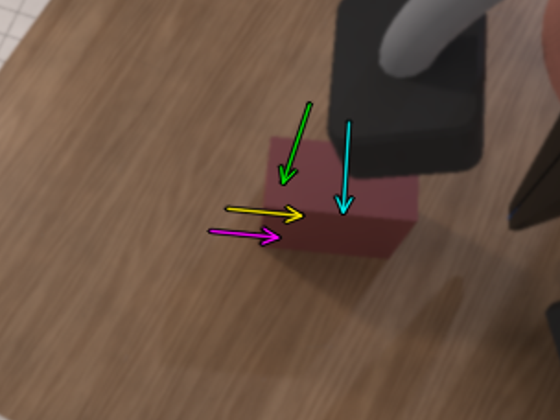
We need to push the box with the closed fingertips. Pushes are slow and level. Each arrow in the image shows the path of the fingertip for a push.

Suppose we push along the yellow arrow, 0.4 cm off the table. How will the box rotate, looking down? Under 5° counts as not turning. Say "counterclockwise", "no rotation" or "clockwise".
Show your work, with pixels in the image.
The push goes from [227, 208] to [301, 215].
In the image, it goes mostly right.
The center of mass is at [333, 201]. Projected to the push's height, it's at [327, 218].
The push's line passes through the center of mass.
Pushing right, through the center of mass, slides it with almost no turn.
Answer: no rotation
